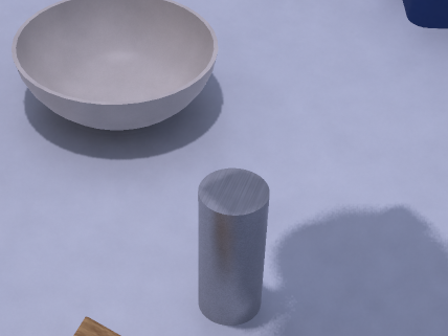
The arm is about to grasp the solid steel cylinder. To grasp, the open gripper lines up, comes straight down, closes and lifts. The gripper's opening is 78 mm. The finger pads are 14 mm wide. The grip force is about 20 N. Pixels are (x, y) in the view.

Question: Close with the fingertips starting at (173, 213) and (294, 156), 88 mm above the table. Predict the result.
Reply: The fingers miss it, and close on air.
